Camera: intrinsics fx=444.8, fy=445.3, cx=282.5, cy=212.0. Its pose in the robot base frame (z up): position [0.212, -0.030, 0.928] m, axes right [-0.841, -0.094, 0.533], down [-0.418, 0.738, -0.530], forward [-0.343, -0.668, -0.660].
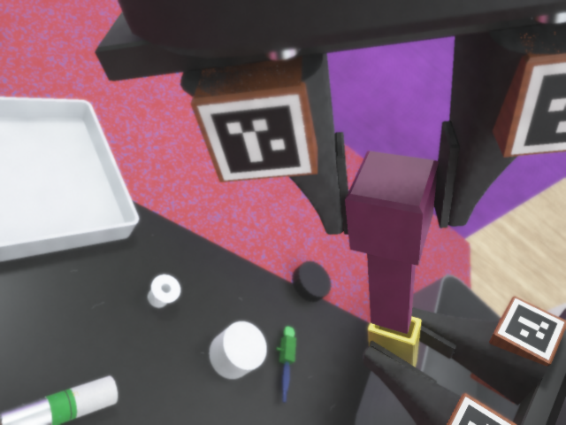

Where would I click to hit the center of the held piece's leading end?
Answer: [390, 321]

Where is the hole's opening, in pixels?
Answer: [394, 324]

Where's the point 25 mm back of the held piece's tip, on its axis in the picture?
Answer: [391, 276]

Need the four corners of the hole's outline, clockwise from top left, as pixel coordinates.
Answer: [379, 311], [415, 321], [410, 338], [373, 327]

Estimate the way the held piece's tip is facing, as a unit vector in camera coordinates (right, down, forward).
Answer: [0.17, 0.67, 0.72]

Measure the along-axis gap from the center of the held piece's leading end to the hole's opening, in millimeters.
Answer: 11.1

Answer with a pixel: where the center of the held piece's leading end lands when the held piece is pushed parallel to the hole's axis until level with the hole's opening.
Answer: [390, 337]

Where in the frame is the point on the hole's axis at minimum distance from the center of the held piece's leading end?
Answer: [394, 307]

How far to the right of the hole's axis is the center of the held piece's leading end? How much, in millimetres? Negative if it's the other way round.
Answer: -1.2

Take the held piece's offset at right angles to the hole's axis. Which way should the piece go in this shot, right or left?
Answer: It should go right.

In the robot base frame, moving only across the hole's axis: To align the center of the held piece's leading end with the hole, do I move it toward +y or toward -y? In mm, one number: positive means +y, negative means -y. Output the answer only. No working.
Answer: -5.0

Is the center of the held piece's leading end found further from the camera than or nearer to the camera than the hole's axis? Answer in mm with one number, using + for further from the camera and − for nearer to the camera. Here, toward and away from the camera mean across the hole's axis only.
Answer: -5.1

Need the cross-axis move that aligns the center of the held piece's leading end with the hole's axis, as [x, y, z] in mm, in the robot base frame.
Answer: [-1.2, -5.0, 1.1]

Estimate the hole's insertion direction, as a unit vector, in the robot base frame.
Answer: [-0.67, 0.00, -0.74]

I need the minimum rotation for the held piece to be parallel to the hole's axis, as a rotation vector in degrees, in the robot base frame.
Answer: [0, 0, 0]

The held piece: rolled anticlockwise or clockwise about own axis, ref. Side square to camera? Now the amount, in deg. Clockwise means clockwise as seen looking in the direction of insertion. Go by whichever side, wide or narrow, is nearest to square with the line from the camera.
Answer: 14 degrees clockwise

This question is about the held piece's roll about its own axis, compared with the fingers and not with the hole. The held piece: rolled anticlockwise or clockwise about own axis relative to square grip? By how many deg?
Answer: 21 degrees clockwise
